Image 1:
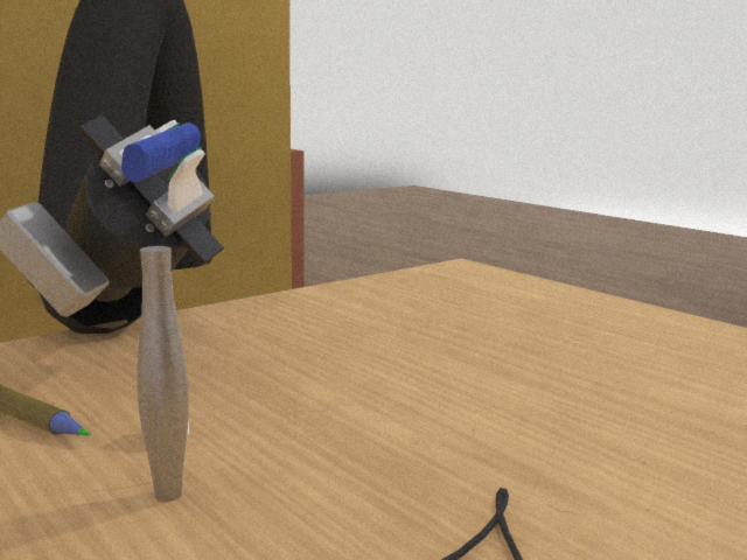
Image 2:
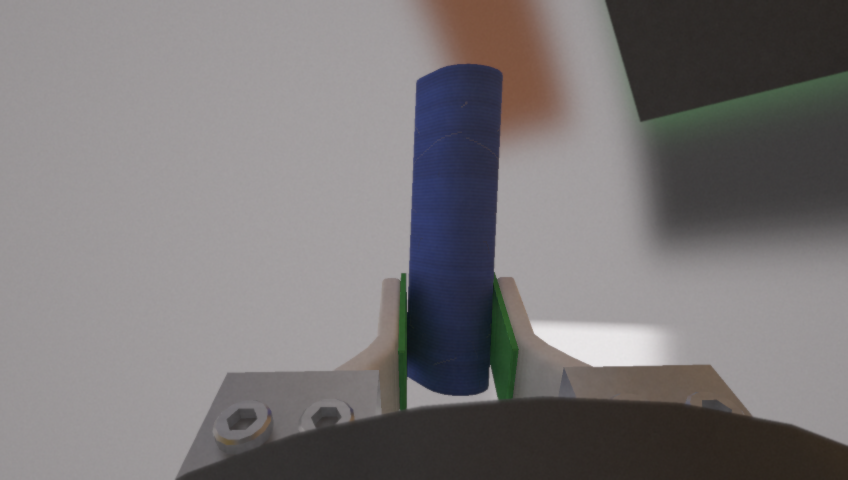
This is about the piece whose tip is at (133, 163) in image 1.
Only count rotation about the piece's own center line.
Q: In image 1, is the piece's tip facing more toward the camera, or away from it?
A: toward
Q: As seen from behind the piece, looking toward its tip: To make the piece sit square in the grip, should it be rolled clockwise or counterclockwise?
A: counterclockwise
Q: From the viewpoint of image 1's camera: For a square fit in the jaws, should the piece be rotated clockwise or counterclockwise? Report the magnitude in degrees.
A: 30 degrees clockwise
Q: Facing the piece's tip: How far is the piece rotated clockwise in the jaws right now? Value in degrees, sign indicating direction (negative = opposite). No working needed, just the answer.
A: -30
